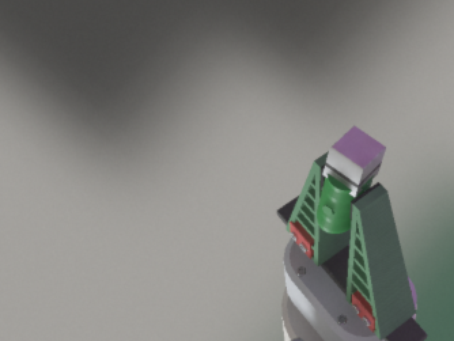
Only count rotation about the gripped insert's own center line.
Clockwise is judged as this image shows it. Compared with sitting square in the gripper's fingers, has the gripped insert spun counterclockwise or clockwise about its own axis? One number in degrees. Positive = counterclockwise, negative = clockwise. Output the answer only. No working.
+14
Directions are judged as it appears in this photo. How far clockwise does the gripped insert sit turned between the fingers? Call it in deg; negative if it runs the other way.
-14
